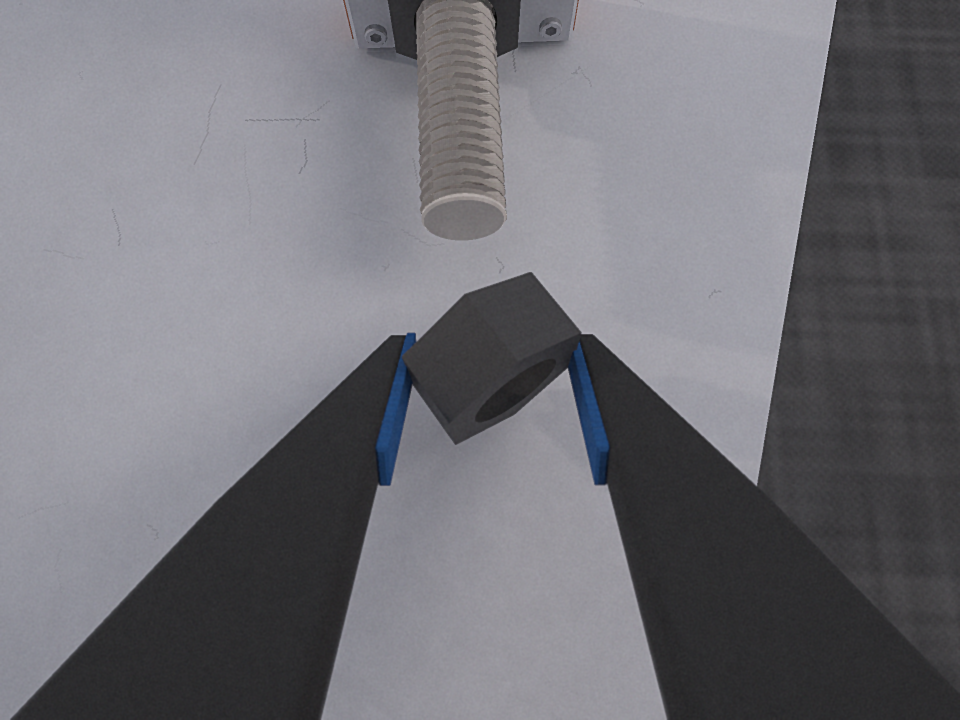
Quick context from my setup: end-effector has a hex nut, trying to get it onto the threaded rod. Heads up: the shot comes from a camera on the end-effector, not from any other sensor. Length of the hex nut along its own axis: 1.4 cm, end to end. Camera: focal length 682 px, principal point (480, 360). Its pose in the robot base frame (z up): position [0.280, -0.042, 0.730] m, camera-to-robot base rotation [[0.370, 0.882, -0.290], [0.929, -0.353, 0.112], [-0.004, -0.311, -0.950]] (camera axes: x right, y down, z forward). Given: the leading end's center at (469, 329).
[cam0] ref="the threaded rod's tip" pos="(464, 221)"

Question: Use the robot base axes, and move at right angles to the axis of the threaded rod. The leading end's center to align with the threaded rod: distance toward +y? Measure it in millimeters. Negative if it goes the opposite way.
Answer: -0.1
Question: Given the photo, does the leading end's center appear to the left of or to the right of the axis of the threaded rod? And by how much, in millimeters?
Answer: 0.1 mm right
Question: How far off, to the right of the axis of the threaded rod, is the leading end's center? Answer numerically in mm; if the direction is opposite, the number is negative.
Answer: +0.1
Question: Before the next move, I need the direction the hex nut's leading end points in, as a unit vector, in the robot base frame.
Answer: [-0.97, -0.23, -0.04]
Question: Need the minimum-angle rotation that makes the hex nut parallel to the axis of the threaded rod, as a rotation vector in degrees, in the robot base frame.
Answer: [1, 2, -33]
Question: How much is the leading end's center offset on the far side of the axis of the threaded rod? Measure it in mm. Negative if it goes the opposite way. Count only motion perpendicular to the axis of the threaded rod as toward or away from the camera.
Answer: +0.9
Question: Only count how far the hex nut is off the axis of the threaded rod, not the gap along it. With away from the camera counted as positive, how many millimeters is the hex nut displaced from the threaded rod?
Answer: 0.9 mm
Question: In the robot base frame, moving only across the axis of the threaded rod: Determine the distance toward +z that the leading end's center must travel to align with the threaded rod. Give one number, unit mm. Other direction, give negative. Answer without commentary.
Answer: +0.9
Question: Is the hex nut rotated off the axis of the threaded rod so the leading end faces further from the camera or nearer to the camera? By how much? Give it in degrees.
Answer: 3° further
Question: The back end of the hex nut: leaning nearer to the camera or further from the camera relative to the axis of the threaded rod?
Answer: Nearer
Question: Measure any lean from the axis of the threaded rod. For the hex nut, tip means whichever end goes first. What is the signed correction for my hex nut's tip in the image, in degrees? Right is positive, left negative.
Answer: 33°
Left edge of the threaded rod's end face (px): (423, 222)
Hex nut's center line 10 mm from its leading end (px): (503, 374)
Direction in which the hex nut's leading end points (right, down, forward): [-0.58, -0.76, 0.30]
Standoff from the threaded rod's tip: 20.6 mm
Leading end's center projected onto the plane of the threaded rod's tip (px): (464, 223)
